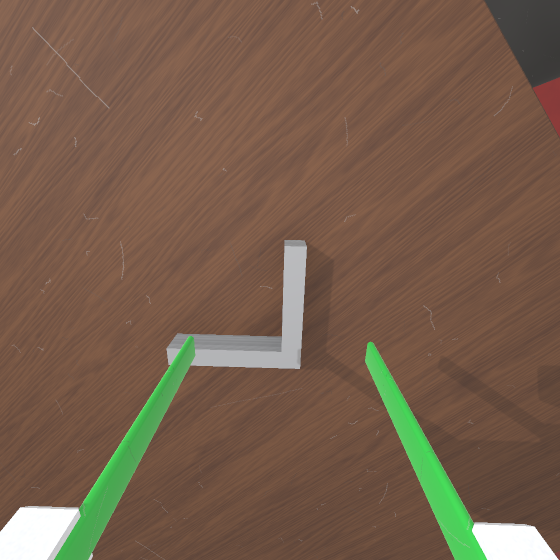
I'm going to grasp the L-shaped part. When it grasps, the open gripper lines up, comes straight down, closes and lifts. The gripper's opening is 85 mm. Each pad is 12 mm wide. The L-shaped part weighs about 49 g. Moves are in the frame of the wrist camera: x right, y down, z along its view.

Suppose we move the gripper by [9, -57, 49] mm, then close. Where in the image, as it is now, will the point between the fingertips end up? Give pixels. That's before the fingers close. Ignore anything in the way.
[293, 246]

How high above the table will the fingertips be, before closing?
12 mm

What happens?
It's held firmly, and lifts cleanly.

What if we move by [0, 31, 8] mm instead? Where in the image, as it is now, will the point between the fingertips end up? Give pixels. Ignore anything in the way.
[280, 404]

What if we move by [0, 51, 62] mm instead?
[280, 398]

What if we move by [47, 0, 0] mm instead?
[375, 348]

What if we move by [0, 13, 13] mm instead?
[280, 366]
